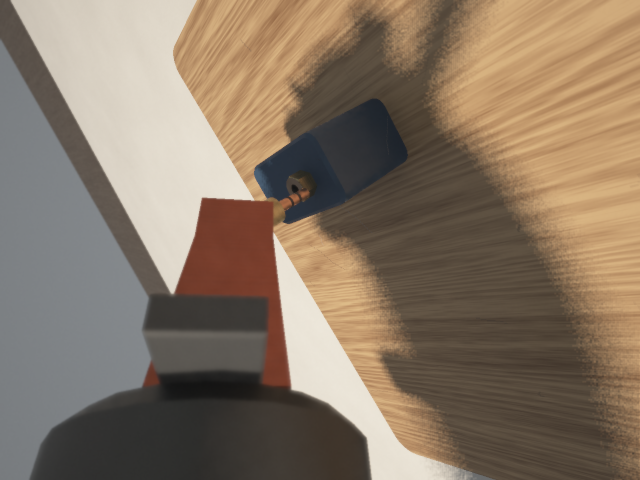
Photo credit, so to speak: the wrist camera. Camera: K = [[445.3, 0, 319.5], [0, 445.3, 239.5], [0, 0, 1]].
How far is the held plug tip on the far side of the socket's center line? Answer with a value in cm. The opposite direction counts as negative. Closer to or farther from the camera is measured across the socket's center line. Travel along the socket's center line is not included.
-0.55

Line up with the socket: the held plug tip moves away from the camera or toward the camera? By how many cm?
0.55 cm away

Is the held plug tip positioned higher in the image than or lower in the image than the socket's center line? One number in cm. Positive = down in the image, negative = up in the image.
0.27
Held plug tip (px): (306, 192)
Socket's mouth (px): (295, 189)
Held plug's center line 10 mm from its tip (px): (285, 204)
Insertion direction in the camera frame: [0.68, -0.49, 0.54]
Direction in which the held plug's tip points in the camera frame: [0.68, -0.46, 0.58]

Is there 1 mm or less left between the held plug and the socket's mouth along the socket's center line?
Yes
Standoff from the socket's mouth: 0.02 cm
